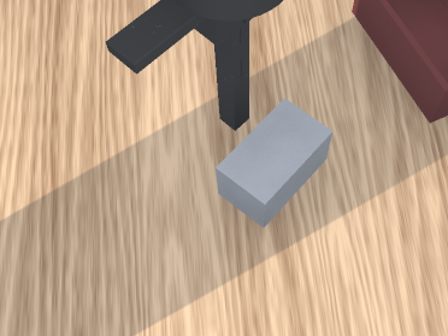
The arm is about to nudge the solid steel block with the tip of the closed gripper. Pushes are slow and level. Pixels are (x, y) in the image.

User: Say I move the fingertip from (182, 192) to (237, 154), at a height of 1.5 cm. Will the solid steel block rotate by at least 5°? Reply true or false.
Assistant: false
